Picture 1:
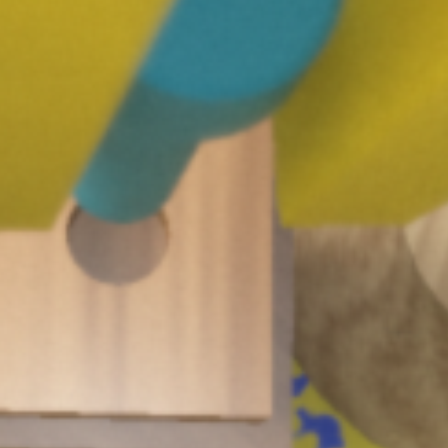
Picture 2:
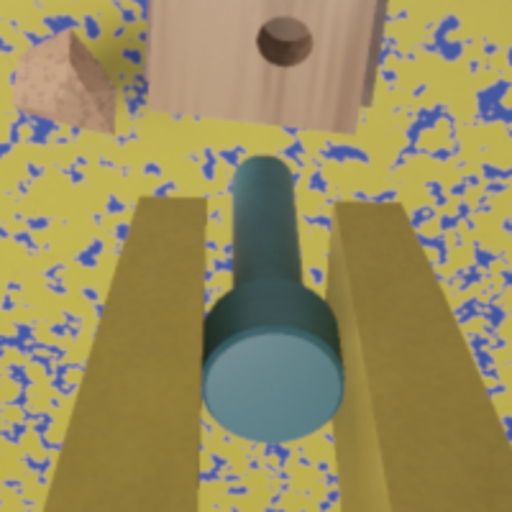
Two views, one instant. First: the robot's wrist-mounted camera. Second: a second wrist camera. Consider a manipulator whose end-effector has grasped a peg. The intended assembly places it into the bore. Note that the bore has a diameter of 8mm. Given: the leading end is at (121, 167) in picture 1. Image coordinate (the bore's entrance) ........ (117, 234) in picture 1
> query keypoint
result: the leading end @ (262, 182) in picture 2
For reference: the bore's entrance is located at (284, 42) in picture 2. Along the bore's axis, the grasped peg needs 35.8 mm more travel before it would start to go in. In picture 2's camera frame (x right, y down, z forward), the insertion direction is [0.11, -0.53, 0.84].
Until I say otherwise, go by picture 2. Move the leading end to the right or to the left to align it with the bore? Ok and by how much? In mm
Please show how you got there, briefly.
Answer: Leading end at (262, 182), bore at (284, 42)
Gap along the axis ≈ 35.8 mm
Pushed straight in, it lands at (284, 41)
Its miss has a component of 0.5 px to the left
Scale that way ≈ 7.14 px/mm
Offset = 0.5 / 7.14 = 0.1 mm
So: right, 0.1 mm
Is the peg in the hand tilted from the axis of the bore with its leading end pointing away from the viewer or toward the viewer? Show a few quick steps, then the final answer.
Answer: If it were straight, the peg would be seen about 34° from end-on
It's seen about 28° from end-on
Its tail end leans 34 - 28 = 6° toward the viewer, so its leading end points away from the viewer
So: away
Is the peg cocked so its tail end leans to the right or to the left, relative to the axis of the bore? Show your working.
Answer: Leading end at (262, 182)
30 mm back along its center line: (270, 331)
If it were straight, that would be at (236, 355)
The difference has a component of 29.9 px to the right
At about 10.58 px/mm, that's 29.9 / 10.58 = 2.8 mm
Its tail end leans asin(2.8 / 30) = 5° that way, so its leading end points to the left
So: right
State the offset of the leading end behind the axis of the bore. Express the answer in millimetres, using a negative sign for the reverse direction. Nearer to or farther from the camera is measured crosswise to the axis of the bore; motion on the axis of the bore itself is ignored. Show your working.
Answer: Leading end at (262, 182), bore at (284, 42)
Gap along the axis ≈ 35.8 mm
Pushed straight in, it lands at (284, 41)
Its miss has a component of 0.5 px toward the viewer
Scale that way ≈ 6.37 px/mm
Offset = 0.5 / 6.37 = 0.1 mm
So: -0.1
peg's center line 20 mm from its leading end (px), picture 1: (161, 78)
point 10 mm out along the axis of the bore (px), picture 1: (118, 218)
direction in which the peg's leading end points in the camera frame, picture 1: [0.02, 0.25, 0.97]
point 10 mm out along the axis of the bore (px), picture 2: (279, 76)
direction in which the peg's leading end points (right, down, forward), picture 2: [0.00, -0.45, 0.89]
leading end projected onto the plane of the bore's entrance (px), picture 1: (116, 233)
